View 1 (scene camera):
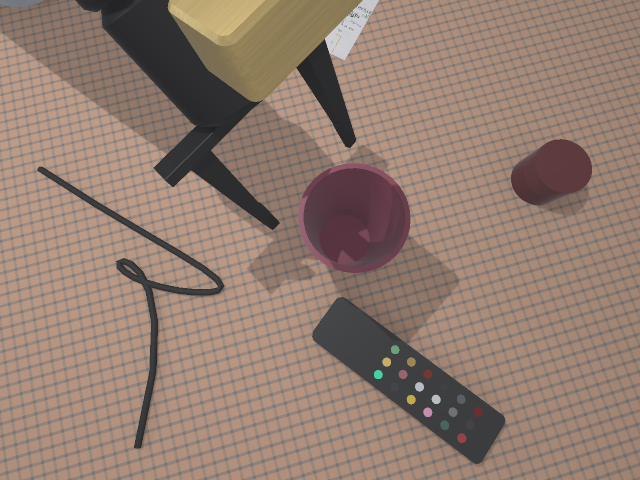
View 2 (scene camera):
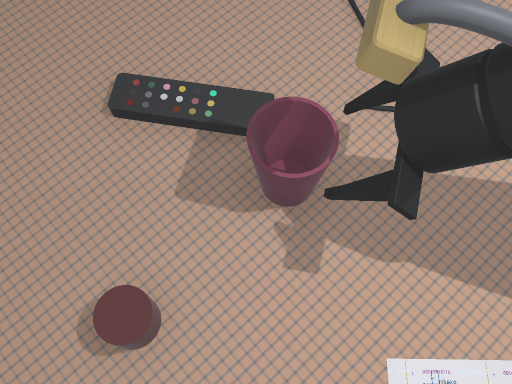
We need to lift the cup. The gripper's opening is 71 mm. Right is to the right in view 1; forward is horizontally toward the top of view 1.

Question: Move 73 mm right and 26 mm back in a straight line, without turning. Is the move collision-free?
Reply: No
